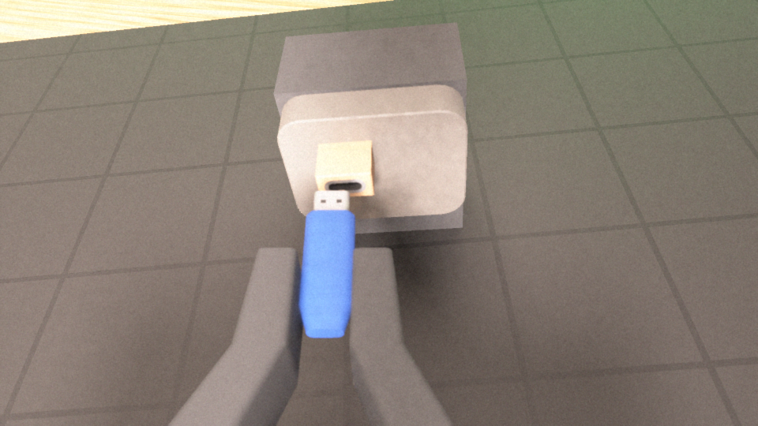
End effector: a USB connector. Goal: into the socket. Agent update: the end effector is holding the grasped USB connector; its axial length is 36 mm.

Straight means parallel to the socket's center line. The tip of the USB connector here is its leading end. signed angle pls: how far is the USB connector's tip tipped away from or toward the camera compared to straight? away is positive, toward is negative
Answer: -4°

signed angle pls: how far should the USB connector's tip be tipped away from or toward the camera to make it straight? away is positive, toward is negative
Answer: +4°

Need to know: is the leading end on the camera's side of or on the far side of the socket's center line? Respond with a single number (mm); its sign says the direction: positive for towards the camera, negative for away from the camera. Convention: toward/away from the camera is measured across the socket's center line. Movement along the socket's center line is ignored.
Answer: 7.6

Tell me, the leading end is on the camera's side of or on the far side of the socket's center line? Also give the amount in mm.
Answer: camera's side, 7.6 mm

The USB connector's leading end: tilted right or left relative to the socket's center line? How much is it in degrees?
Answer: left, 1°
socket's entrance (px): (345, 186)
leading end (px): (332, 193)
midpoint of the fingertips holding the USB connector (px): (328, 275)
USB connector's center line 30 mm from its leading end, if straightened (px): (323, 301)
